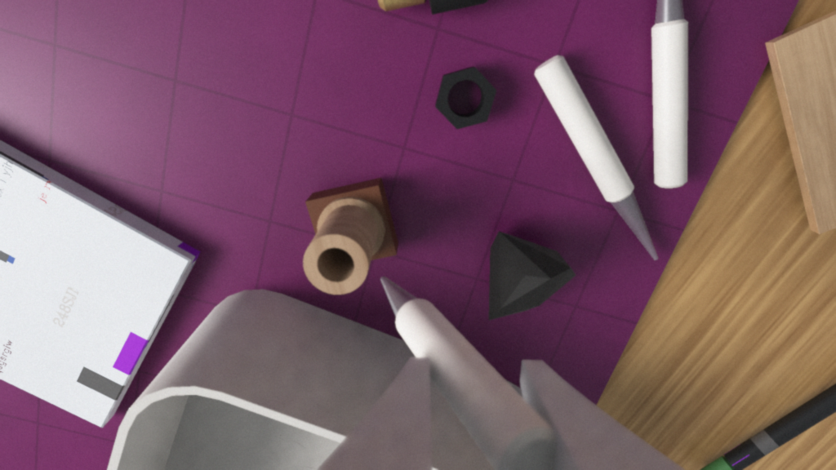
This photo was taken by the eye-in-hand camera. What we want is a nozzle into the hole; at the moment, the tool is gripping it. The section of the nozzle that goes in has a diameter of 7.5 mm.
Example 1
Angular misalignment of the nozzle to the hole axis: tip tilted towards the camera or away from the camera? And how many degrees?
11° away
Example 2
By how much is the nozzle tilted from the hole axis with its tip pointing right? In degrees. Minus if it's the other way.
-18
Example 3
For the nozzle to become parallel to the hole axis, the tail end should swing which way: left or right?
Left
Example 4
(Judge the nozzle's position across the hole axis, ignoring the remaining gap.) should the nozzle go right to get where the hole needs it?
no
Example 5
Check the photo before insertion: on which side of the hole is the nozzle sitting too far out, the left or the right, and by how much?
The right, 13 mm
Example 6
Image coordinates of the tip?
(383, 278)
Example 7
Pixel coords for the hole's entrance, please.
(335, 265)
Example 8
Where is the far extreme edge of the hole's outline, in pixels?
(330, 281)
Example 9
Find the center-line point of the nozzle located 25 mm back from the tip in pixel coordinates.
(413, 315)
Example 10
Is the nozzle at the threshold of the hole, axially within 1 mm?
Yes
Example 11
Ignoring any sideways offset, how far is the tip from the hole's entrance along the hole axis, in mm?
0 mm
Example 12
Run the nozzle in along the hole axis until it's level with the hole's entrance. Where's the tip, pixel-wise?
(383, 278)
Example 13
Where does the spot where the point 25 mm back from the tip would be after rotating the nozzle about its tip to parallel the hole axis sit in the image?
(373, 327)
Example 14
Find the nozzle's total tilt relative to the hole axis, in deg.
21
